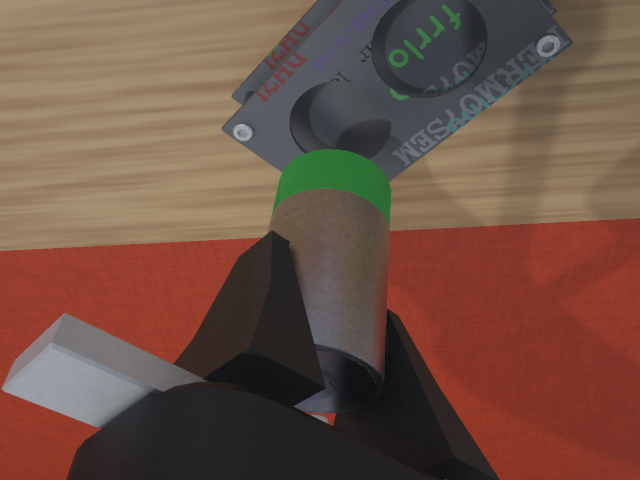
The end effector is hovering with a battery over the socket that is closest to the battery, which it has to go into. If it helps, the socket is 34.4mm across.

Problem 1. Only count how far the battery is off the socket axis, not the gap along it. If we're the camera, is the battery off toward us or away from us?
toward us
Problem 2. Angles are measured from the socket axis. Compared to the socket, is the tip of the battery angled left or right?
Right.
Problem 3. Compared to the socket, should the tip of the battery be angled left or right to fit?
Left.
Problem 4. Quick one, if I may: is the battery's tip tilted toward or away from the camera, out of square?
Toward
